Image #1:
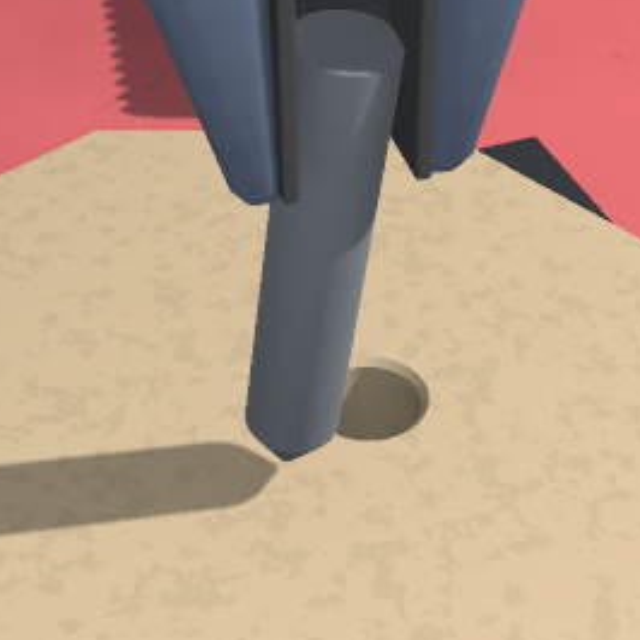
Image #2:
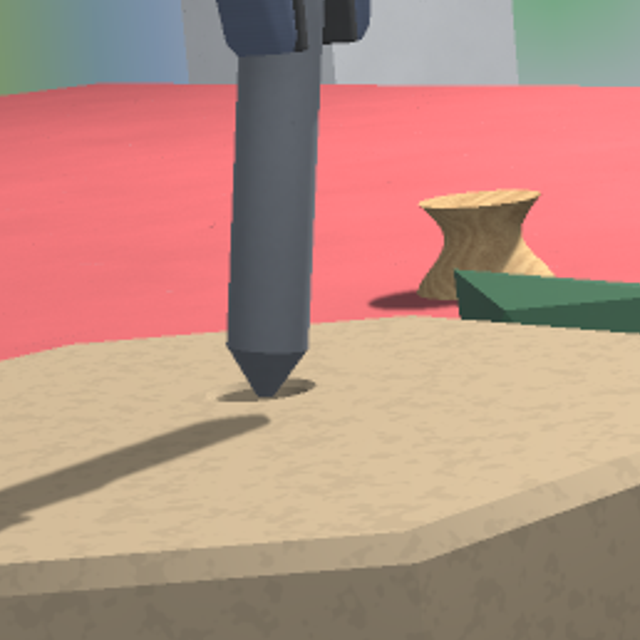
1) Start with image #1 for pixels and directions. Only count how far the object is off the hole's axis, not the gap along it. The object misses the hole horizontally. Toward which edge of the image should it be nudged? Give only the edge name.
right
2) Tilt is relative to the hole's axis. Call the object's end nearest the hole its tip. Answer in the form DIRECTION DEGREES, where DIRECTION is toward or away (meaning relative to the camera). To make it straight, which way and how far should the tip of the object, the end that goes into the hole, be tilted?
toward 4.3
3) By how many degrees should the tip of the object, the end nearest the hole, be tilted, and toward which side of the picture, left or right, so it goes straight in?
7.0° to the right
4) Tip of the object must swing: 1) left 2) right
2
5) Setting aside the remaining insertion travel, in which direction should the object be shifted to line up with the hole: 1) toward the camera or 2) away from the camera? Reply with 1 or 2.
2
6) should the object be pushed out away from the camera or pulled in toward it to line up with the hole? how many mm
pushed out away from the camera, 7.6 mm
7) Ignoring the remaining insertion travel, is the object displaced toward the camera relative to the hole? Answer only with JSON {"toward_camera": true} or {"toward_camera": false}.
{"toward_camera": true}
